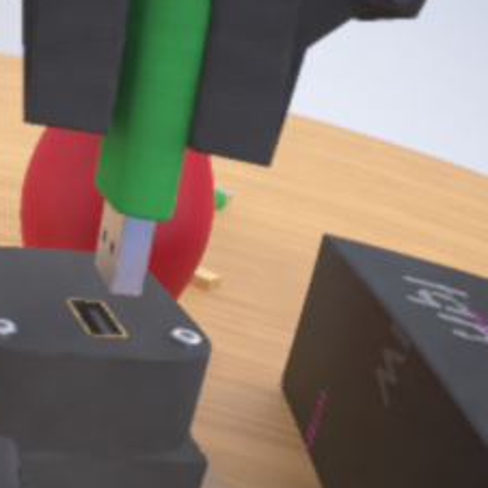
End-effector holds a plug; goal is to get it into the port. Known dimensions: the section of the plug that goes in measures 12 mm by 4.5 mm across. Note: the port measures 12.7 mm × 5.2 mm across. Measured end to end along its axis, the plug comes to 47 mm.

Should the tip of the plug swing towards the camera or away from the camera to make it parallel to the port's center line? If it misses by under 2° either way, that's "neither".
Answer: neither

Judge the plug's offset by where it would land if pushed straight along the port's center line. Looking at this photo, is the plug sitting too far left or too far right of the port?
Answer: It's sitting too far right.

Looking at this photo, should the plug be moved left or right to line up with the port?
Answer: It should be moved left.

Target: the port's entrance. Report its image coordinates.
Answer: (96, 317)

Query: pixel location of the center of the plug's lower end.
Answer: (116, 280)

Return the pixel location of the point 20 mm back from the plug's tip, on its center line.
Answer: (140, 146)

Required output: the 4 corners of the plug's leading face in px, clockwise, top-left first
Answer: (93, 264), (122, 267), (141, 297), (110, 294)

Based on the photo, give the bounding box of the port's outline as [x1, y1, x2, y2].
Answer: [68, 299, 125, 336]

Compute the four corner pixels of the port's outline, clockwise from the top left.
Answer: (68, 299), (100, 301), (125, 336), (91, 334)

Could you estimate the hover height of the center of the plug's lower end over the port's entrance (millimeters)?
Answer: 7

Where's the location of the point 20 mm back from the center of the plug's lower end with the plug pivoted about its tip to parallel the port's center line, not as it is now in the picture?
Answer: (140, 146)

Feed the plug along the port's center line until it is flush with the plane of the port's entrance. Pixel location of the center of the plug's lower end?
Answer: (108, 322)
